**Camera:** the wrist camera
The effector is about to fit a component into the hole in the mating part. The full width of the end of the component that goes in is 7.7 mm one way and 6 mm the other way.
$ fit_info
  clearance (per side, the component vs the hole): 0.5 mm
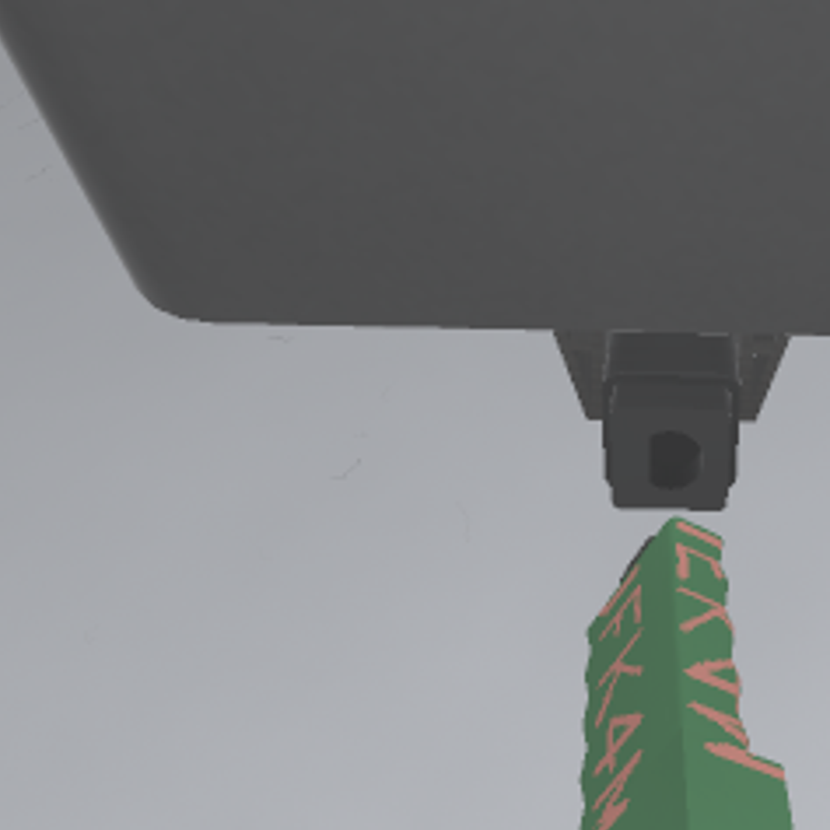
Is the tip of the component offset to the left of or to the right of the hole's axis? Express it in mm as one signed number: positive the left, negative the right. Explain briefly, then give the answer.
Tip at (651, 555), hole at (670, 460)
Gap along the axis ≈ 22.5 mm
Pushed straight in, it lands at (656, 451)
Its miss has a component of 13.6 px to the left
Scale that way ≈ 7.78 px/mm
Offset = 13.6 / 7.78 = 1.7 mm
Answer: 1.7
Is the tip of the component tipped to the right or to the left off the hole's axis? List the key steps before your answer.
Tip at (651, 555)
30 mm back along its center line: (659, 769)
If it were straight, that would be at (641, 763)
The difference has a component of 18.0 px to the right
At about 11.66 px/mm, that's 18.0 / 11.66 = 1.5 mm
Its rear end leans asin(1.5 / 30) = 3° that way, so its tip points to the left
Answer: Left
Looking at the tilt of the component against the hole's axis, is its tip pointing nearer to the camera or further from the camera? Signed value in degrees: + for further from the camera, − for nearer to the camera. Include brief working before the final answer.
Tip at (651, 555)
30 mm back along its center line: (659, 769)
If it were straight, that would be at (641, 763)
The difference has a component of 5.9 px further from the camera
At about 8.04 px/mm, that's 5.9 / 8.04 = 0.7 mm
Its rear end leans asin(0.7 / 30) = 1° that way, so its tip points nearer to the camera
Answer: -1
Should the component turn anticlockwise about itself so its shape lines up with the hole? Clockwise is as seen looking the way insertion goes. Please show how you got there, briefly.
Across its tip, its midline runs from (634, 548) to (668, 563)
Matched to the hole, that would run from (631, 556) to (671, 555)
So it's rolled about 31° clockwise
Answer: Yes
